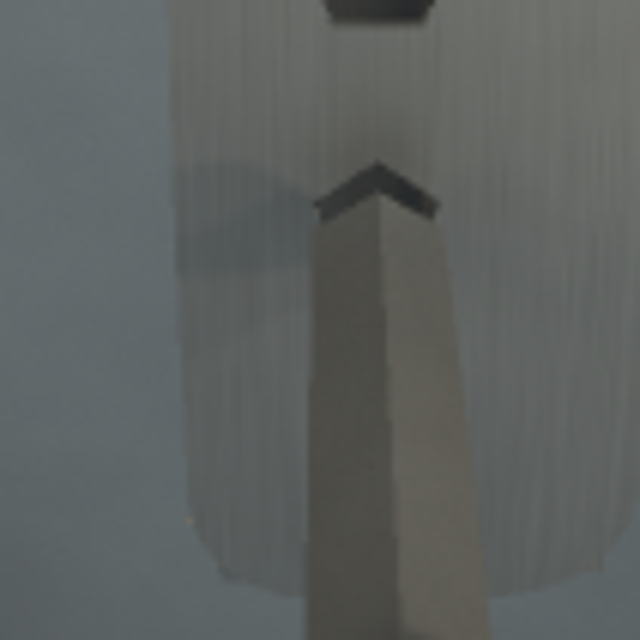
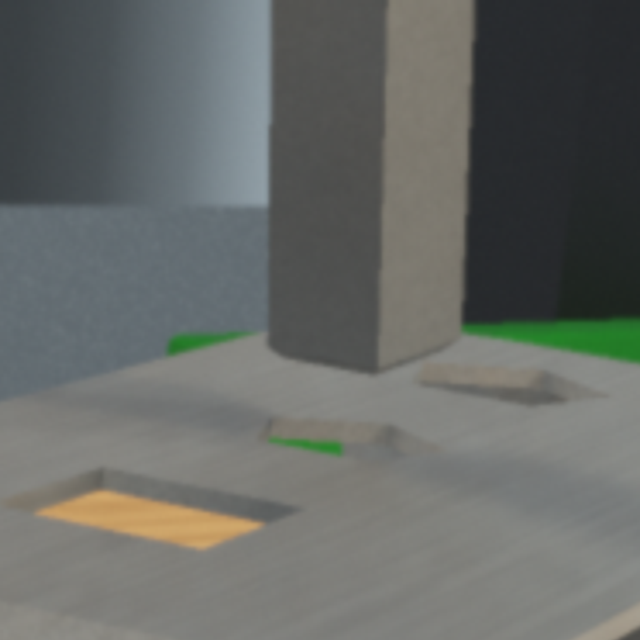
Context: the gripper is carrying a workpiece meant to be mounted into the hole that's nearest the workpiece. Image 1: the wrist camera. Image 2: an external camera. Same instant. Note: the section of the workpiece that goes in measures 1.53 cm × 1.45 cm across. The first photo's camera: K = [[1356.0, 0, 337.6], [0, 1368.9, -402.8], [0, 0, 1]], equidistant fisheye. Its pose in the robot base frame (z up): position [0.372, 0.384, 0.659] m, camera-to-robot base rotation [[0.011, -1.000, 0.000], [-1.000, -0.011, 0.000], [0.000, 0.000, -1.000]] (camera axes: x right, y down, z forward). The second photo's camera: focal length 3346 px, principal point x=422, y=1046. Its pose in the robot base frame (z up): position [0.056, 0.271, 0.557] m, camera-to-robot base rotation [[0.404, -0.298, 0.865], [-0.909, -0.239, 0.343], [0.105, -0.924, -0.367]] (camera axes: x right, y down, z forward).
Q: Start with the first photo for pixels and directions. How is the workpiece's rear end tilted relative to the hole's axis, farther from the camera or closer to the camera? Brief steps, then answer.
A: If it were straight, the workpiece would be seen about 27° from end-on
It's seen about 38° from end-on
Its rear end leans 38 - 27 = 11° farther from the camera, so its tip points closer to the camera
Answer: farther
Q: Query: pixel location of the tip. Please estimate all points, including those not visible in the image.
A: x=377, y=240
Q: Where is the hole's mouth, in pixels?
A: x=377, y=220
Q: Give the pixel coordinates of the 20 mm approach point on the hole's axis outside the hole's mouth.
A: x=382, y=298
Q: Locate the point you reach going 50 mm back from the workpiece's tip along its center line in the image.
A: x=393, y=566
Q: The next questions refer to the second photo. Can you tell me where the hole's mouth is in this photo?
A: x=346, y=438
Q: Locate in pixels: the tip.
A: x=358, y=345
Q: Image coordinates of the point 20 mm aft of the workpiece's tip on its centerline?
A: x=363, y=89
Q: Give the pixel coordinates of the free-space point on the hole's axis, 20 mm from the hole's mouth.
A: x=371, y=178
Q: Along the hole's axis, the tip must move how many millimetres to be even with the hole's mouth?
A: 7.2 mm
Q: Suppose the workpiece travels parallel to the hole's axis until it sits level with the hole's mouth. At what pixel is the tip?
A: x=349, y=436
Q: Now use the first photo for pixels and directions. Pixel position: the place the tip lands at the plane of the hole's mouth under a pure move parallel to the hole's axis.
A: x=375, y=214
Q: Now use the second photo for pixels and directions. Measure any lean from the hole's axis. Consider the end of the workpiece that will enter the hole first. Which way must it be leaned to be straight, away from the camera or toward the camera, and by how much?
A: Toward the camera, 10°
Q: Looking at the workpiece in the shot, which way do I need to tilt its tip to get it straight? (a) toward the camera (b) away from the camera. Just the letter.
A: a
